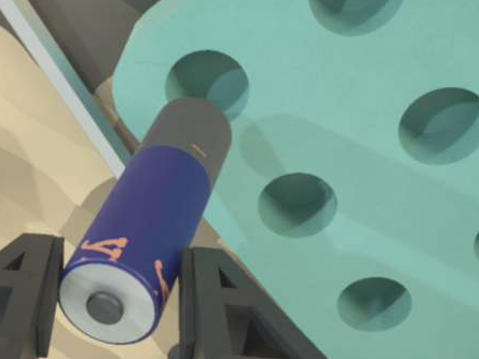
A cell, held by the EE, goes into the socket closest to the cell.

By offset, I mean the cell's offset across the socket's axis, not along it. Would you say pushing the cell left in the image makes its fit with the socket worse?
Yes
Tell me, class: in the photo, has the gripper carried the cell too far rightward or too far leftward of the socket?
It has carried it too far leftward.
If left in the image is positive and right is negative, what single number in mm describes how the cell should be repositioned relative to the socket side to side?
-1.0 mm
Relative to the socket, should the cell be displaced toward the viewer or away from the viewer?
Toward the viewer
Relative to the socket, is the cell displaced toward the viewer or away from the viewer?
Away from the viewer
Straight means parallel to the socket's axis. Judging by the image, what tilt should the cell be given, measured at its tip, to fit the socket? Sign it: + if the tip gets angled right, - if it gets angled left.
-8°
